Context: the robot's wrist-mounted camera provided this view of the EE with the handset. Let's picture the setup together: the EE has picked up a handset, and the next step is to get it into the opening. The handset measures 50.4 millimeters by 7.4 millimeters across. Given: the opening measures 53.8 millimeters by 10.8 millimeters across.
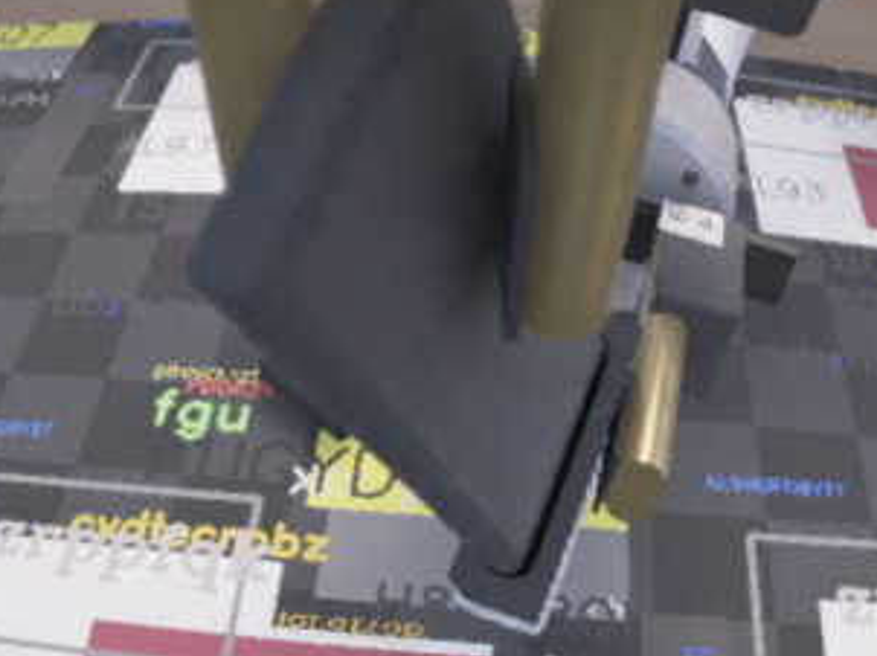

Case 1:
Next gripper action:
Swing the handset's tail end 9° right and 5° down in the image, pivoting on its tip. Shift the handset 1 mm up in the image. Then slide it straight in.
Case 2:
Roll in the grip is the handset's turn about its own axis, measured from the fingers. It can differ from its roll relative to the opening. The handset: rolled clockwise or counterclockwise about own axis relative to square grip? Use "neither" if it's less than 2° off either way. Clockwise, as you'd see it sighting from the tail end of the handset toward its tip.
clockwise
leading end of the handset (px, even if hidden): (546, 449)
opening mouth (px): (548, 449)
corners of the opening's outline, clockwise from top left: (567, 320), (617, 337), (527, 585), (474, 566)
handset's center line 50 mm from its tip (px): (496, 350)
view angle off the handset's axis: 19°
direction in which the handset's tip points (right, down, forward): [0.22, 0.28, 0.94]
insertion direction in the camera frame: [0.05, 0.20, 0.98]
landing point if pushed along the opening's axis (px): (545, 456)
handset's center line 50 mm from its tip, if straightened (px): (553, 374)
